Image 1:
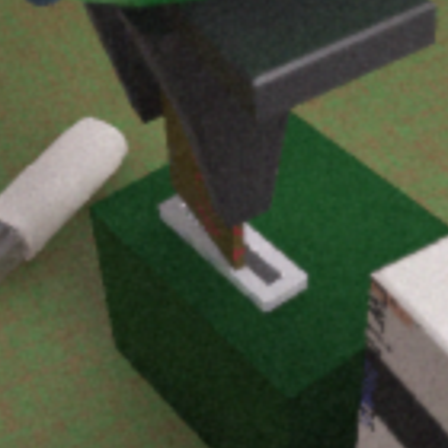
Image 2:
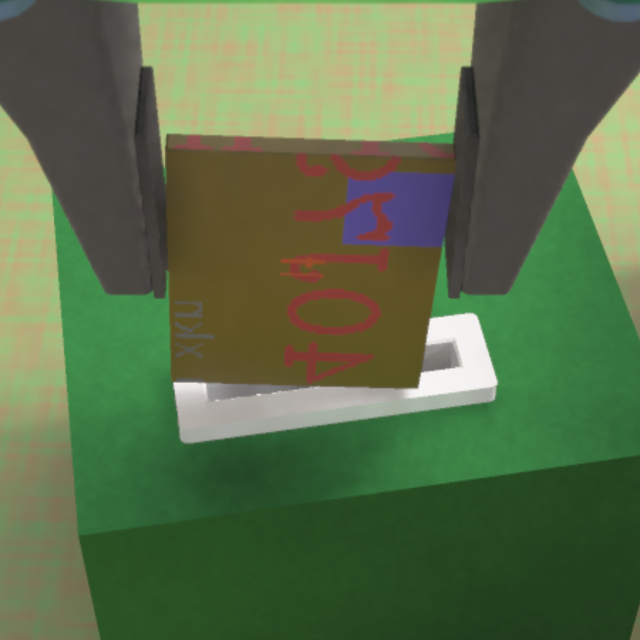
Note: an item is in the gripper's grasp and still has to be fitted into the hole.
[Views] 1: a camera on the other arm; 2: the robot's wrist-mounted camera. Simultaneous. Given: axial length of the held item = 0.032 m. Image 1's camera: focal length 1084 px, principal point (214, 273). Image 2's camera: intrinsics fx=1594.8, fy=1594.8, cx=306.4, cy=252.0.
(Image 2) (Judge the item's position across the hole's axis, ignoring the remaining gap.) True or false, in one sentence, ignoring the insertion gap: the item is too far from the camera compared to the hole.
False, it is not too far from the camera.

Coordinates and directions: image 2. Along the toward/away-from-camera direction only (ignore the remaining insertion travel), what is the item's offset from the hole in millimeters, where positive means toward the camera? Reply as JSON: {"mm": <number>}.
{"mm": 3}

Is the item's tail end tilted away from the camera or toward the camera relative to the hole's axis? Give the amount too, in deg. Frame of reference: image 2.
1° toward

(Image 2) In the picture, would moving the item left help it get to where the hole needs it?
No

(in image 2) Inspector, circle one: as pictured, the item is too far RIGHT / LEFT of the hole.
Left

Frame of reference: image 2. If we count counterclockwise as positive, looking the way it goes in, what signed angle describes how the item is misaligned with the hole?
-9°

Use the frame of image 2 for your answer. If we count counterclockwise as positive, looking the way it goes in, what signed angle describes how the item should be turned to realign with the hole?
9°

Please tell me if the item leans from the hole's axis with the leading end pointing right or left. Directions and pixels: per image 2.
Left

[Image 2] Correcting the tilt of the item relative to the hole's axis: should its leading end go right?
Yes

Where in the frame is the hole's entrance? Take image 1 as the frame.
(230, 240)

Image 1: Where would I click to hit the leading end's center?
(207, 225)

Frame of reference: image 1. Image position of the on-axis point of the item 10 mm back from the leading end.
(204, 187)

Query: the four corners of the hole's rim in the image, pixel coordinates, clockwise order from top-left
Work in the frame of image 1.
(180, 207), (195, 199), (283, 275), (268, 284)

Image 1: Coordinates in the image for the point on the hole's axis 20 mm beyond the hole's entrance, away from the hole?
(225, 156)

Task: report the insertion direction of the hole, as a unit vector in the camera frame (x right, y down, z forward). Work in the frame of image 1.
[0.05, 0.67, 0.74]

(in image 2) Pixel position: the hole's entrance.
(332, 369)

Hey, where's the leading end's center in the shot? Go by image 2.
(295, 378)

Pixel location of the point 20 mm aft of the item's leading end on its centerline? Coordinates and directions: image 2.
(304, 242)

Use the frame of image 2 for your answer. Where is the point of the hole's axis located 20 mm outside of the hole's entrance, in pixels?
(332, 231)

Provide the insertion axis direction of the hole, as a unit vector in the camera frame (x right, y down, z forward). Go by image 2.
[0.01, 0.68, 0.74]

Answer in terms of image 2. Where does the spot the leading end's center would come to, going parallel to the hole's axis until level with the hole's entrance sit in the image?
(295, 390)

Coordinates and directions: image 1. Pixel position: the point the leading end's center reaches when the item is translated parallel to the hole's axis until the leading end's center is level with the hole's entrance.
(207, 233)
